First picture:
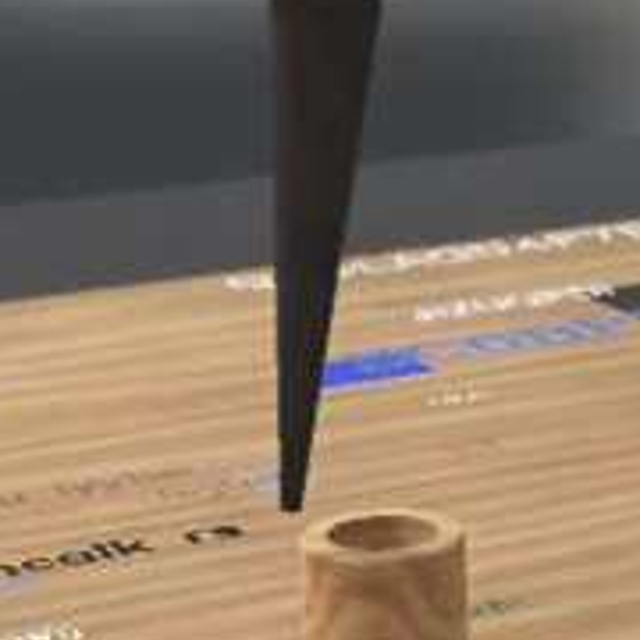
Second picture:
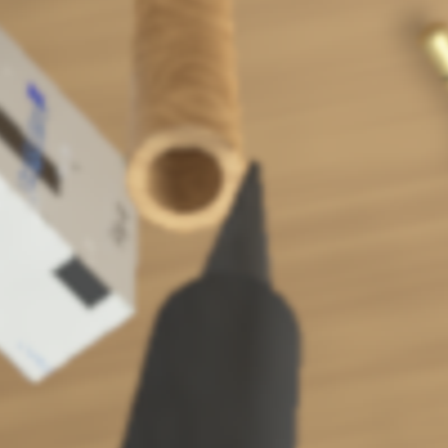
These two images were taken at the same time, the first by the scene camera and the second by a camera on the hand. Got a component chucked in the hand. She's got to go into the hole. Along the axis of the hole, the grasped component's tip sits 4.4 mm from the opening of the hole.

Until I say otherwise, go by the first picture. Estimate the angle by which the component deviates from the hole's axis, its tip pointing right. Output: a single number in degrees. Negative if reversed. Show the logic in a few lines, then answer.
Tip at [290, 508]
30 mm back along its center line: [312, 195]
If it were straight, that would be at [273, 184]
The difference has a component of 38.6 px right
At about 11.45 px/mm, that's 38.6 / 11.45 = 3.4 mm
Its tail end leans asin(3.4 / 30) = 7° that way, so its tip points left
Answer: -7
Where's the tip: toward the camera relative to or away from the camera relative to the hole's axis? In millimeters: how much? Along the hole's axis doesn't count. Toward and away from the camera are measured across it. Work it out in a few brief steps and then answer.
The first picture: tip at [290, 508], hole at [382, 532]
The second picture: tip at [253, 167], hole at [184, 180]
Let g be the gap along the axis, d the offset away from the first picture's camera, and s the offset to the right in the first picture
s ≈ -8.4 mm
In the first picture it looks 2.6 mm out along the axis: 0.95 g + 0.31 d + 0.01 s = 2.6
In the second picture it looks -1.6 mm out along the axis: 0.48 g + 0.87 d - 0.1 s = -1.6
Solving: g = 4.6 mm, d = -5.3 mm
Answer: toward, 5.3 mm
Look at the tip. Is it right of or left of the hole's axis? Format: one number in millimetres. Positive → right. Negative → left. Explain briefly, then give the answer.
Tip at [290, 508], hole at [382, 532]
Gap along the axis ≈ 4.4 mm
Pushed straight in, it lands at [293, 554]
Its miss has a component of 89.9 px left
Scale that way ≈ 10.76 px/mm
Offset = 89.9 / 10.76 = 8.4 mm
Answer: -8.4
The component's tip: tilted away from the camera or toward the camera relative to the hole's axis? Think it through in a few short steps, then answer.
If it were straight, the component would be seen about 73° from end-on
It's seen about 65° from end-on
Its tail end leans 73 - 65 = 8° toward the camera, so its tip points away from the camera
Answer: away
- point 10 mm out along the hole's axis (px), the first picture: [377, 430]
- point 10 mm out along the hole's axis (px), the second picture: [185, 217]
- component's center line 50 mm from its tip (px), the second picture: [227, 336]
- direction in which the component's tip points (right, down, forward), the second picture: [-0.01, -0.32, 0.95]
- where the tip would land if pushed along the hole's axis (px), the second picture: [252, 151]
